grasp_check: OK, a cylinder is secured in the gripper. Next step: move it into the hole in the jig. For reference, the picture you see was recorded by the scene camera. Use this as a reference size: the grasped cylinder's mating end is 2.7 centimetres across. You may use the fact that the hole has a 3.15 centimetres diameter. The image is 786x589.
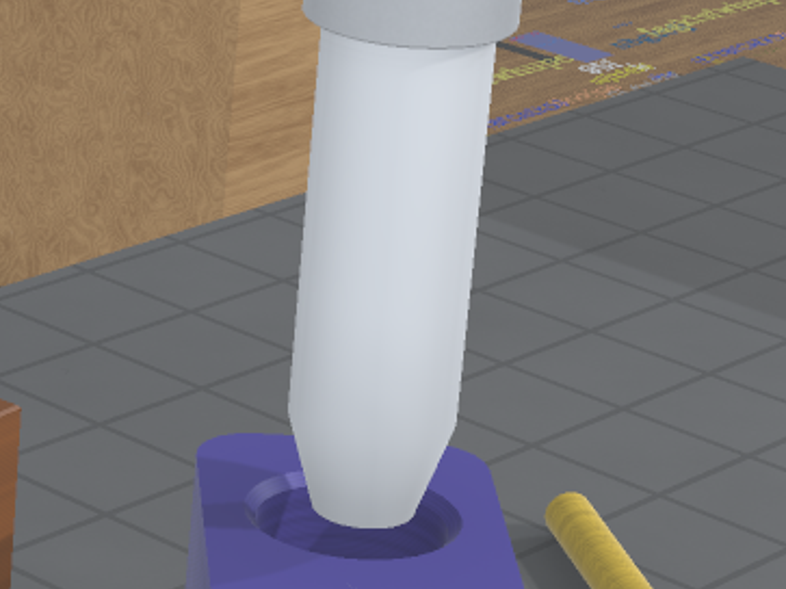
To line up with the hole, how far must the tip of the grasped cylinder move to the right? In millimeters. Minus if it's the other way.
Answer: -1.6
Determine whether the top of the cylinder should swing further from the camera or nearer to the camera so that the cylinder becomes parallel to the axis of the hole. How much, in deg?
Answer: 0°
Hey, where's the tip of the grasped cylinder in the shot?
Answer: (363,507)
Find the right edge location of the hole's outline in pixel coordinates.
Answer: (449,523)
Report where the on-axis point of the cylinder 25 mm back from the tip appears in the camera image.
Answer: (376,364)
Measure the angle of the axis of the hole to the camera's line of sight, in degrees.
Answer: 66
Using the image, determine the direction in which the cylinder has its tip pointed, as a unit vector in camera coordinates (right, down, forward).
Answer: [-0.04, 0.92, 0.38]
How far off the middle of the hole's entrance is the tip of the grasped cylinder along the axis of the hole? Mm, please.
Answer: 1.1 mm
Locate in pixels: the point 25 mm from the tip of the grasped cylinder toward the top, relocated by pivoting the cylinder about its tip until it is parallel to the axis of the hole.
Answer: (377,364)
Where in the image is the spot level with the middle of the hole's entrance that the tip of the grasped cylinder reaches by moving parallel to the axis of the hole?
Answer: (362,513)
